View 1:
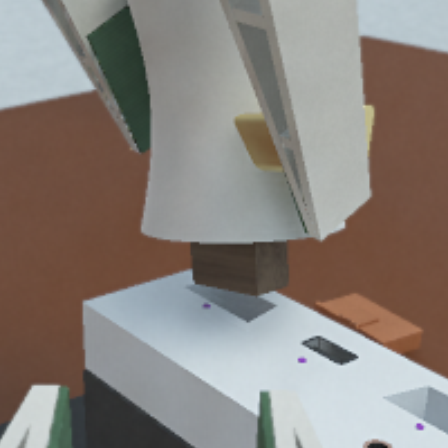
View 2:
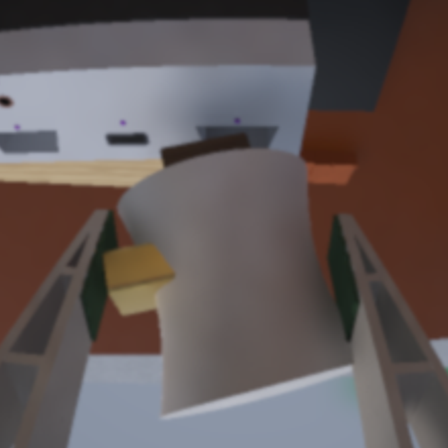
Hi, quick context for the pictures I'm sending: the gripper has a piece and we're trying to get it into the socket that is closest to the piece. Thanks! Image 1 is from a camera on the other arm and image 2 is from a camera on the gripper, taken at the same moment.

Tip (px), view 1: [243, 286]
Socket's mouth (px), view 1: [233, 297]
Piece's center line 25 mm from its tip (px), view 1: [237, 185]
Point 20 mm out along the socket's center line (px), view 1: [235, 227]
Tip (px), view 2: [202, 150]
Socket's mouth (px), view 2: [237, 137]
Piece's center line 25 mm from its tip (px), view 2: [221, 222]
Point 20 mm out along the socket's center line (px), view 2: [238, 189]
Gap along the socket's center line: 9.2 mm
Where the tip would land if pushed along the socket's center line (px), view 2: [203, 126]
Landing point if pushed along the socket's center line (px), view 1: [241, 318]
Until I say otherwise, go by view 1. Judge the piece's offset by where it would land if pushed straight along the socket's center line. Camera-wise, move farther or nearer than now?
Farther
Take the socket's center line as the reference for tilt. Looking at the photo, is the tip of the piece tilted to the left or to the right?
To the right.
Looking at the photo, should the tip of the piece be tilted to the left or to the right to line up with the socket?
To the left.
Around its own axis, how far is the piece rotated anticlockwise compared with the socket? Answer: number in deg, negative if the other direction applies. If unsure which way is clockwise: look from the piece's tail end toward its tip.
-2.2
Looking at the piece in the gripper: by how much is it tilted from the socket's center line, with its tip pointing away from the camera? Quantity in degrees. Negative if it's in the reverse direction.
-13.2
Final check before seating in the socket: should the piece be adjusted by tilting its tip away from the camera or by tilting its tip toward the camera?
It should be adjusted by tilting its tip 13.2° away from the camera.
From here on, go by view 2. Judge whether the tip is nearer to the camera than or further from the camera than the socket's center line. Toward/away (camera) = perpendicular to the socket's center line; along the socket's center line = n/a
Nearer
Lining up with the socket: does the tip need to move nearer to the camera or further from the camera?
Further
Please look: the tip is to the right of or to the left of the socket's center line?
Left
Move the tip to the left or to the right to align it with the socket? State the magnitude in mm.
Right, 10.9 mm
